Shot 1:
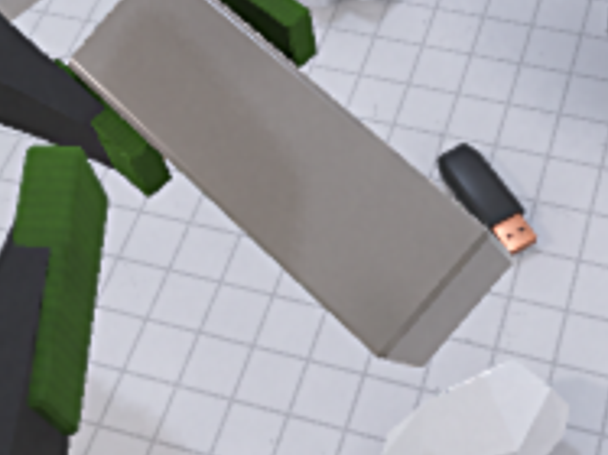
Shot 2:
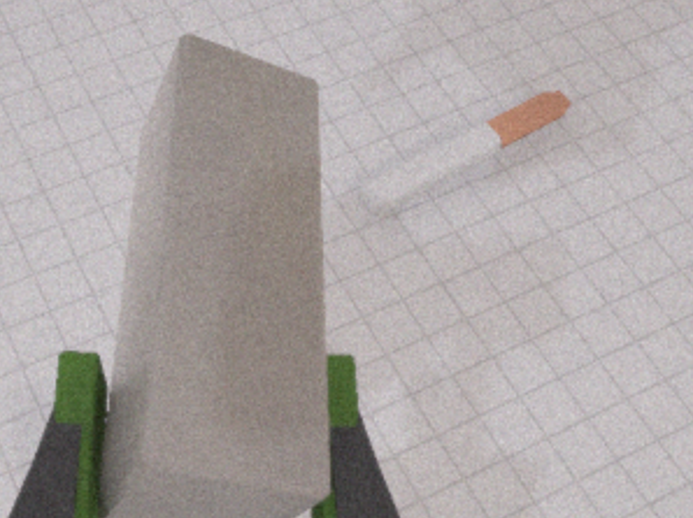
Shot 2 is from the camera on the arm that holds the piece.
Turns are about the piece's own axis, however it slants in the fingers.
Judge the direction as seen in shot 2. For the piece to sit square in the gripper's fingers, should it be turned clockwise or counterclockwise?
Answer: Counterclockwise

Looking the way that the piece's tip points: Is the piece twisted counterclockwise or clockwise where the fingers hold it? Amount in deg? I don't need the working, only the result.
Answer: Clockwise, 21°

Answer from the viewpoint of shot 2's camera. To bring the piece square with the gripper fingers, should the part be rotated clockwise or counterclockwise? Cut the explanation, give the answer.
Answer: Counterclockwise
